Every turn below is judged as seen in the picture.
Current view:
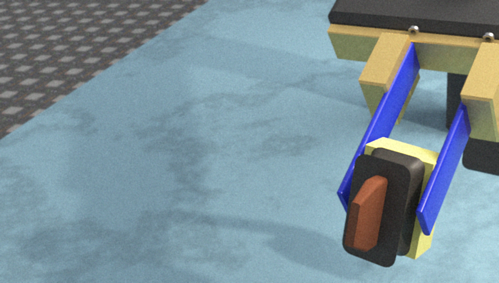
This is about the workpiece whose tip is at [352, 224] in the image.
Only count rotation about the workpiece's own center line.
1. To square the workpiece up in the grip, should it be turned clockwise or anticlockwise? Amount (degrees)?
5° anticlockwise
